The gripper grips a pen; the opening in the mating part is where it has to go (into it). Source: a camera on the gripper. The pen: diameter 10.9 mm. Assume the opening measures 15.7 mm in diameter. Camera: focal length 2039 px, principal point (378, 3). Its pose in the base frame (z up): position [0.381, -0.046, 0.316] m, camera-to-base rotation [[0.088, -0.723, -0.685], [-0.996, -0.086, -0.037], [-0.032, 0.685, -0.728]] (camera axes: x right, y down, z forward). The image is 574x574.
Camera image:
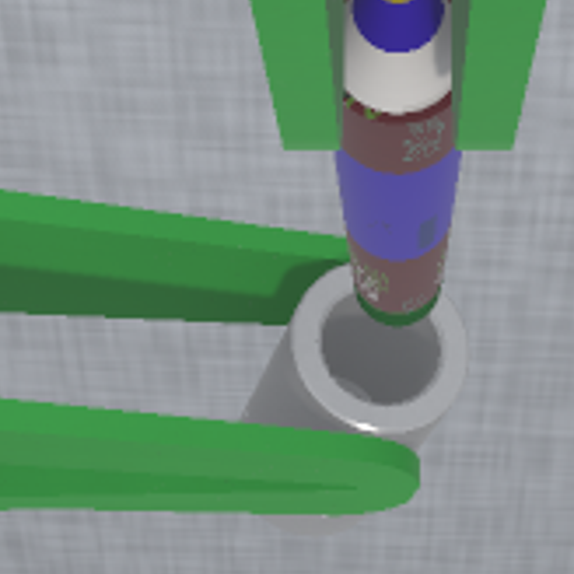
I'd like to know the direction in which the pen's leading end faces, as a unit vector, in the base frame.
[-0.85, -0.07, -0.52]

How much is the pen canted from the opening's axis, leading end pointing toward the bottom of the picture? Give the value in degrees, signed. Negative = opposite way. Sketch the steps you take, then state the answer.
Leading end at (397, 283)
50 mm back along its center line: (397, 217)
If it were straight, that would be at (513, 94)
The difference has a component of 120.3 px toward the bottom of the picture
At about 8.66 px/mm, that's 120.3 / 8.66 = 13.9 mm
Its rear end leans asin(13.9 / 50) = 16° that way, so its leading end points toward the top of the picture
So: -16

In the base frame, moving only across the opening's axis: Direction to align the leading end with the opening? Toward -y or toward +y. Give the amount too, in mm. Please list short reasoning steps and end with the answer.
Move to the right ≈ 0.2 mm, along [-0.14, -0.99, -0.09]
Move toward the bottom of the picture ≈ 4.4 mm, along [-0.26, -0.05, 0.97]
y: 0.2 × -0.99 + 4.4 × -0.05 = -0.4 mm
So: 0.4 mm -y

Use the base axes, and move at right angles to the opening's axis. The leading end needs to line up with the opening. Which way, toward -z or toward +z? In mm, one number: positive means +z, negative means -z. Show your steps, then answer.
Move to the right ≈ 0.2 mm, along [-0.14, -0.99, -0.09]
Move toward the bottom of the picture ≈ 4.4 mm, along [-0.26, -0.05, 0.97]
z: 0.2 × -0.09 + 4.4 × 0.97 = 4.2 mm
So: 4.2

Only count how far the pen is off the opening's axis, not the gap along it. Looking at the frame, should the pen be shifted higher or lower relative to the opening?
Lower

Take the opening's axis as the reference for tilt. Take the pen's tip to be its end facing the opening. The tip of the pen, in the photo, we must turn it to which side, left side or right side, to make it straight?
left

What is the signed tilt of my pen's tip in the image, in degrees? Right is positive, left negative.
13°

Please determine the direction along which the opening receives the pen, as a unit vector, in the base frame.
[-0.96, 0.16, -0.25]
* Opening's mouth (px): (382, 343)
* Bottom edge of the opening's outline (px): (382, 401)
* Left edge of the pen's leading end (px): (362, 281)
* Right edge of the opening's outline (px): (441, 348)
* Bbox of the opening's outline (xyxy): [322, 286, 441, 401]
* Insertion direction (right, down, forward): [-0.23, 0.51, 0.83]
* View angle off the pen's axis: 8°
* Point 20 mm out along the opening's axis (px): (421, 280)
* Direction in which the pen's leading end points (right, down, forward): [0.01, 0.27, 0.96]
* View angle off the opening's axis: 26°
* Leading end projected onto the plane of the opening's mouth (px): (381, 310)
